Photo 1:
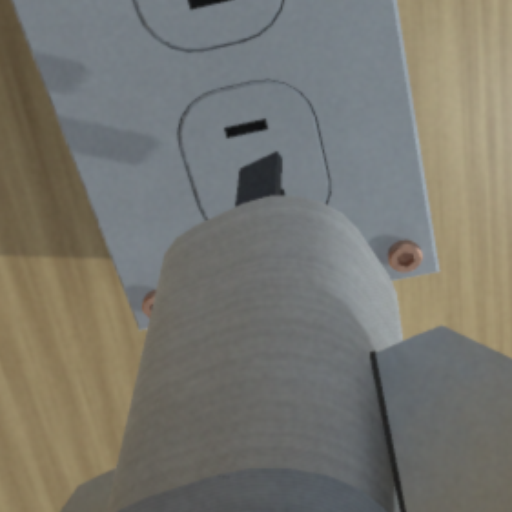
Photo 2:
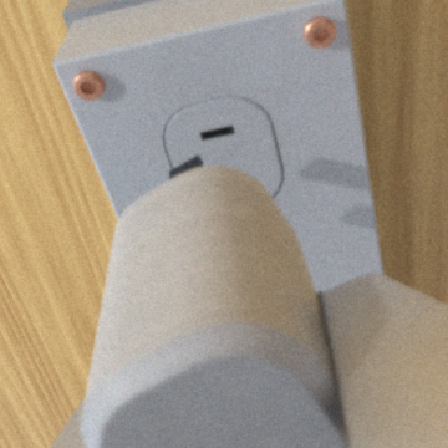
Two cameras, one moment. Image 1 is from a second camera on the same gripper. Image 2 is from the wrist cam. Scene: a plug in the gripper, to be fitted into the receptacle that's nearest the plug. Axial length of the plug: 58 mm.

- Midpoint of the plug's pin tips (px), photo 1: [283, 193]
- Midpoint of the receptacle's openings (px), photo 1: [255, 164]
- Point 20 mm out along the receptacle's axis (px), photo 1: [255, 229]
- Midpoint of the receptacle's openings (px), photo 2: [224, 159]
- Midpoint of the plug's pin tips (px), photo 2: [204, 190]
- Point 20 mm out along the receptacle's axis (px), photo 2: [226, 221]
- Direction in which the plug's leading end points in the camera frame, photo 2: [-0.08, -0.41, 0.91]
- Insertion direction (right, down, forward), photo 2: [-0.02, -0.53, 0.85]
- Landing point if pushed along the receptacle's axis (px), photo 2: [204, 160]
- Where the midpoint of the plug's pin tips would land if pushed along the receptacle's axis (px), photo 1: [281, 162]
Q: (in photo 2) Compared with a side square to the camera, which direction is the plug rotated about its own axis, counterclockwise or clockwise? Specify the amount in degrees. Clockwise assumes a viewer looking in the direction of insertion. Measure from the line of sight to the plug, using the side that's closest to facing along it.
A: 28° counterclockwise
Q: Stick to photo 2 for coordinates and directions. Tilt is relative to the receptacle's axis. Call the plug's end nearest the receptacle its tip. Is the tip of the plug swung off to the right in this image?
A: No.
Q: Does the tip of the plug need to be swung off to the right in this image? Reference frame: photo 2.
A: Yes.
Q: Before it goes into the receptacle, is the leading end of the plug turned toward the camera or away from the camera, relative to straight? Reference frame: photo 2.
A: away
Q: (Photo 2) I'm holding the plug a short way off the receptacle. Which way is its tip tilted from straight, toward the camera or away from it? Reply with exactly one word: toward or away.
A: away
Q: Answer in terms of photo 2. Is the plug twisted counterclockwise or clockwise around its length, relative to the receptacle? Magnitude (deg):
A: 17° counterclockwise
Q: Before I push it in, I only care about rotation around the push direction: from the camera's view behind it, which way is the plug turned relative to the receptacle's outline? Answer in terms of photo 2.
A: Counterclockwise
